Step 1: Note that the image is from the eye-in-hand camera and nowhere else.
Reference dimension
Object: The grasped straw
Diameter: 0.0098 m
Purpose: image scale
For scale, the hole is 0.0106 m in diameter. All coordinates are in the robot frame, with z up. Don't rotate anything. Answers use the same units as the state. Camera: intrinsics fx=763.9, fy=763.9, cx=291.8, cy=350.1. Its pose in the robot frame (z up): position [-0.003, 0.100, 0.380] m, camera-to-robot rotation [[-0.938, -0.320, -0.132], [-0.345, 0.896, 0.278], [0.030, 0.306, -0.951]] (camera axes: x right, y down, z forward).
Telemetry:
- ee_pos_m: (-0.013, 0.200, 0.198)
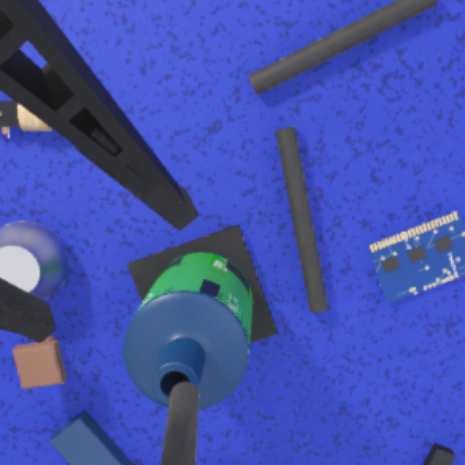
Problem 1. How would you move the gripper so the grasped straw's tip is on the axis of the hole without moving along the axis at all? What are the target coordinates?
(-0.009, 0.200, 0.198)
